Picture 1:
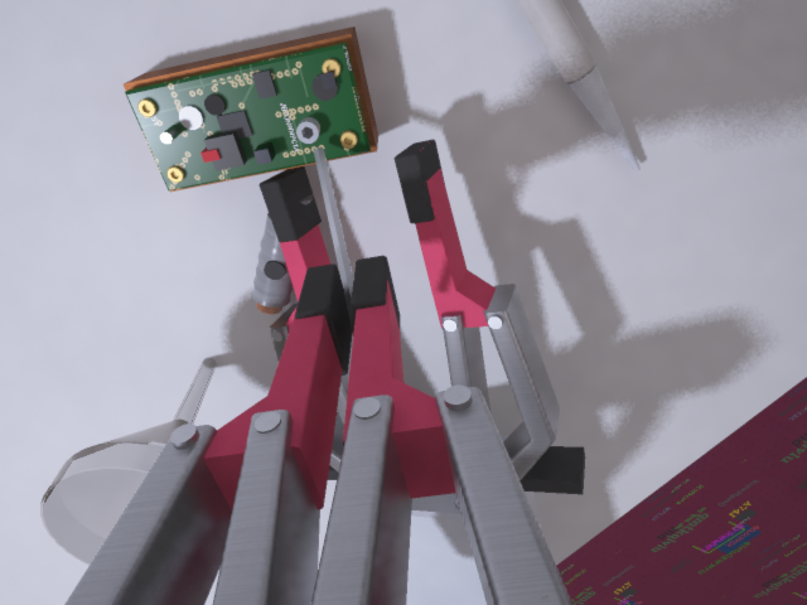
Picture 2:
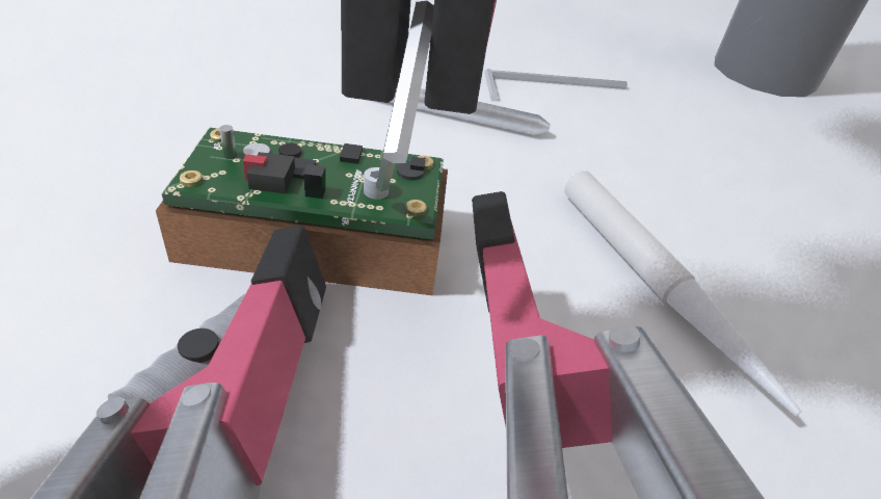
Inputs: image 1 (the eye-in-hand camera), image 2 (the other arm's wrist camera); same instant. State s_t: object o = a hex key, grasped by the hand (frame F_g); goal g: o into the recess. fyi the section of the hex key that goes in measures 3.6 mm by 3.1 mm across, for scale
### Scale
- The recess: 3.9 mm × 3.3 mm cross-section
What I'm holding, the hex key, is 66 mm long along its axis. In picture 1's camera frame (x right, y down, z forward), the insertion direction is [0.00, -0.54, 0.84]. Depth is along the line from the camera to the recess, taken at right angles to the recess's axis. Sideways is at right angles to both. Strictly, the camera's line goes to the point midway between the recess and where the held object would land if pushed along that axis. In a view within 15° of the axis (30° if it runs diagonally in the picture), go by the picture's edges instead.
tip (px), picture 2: (382, 185)
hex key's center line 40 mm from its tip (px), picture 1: (343, 260)
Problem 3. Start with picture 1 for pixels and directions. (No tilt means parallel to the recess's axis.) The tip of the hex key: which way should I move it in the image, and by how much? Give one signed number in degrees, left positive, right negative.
-25°
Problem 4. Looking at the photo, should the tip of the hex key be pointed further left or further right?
It should be pointed further right.
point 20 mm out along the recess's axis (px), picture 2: (380, 103)
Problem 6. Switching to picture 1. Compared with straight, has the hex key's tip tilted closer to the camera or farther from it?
Closer to the camera.
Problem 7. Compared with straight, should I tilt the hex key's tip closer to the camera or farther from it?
Farther from the camera.
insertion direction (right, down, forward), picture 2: [-0.11, 0.74, 0.66]
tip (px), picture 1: (319, 150)
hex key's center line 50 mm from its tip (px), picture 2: (409, 73)
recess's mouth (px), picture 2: (377, 174)
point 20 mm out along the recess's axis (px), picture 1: (297, 154)
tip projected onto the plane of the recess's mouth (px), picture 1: (319, 149)
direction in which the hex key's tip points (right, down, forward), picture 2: [-0.19, 0.27, 0.94]
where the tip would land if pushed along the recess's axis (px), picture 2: (382, 188)
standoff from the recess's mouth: 1.0 mm
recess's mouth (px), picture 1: (307, 132)
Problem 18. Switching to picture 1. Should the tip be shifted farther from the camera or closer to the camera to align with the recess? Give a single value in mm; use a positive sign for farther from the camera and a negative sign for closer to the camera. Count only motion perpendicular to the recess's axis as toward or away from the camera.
-3.2
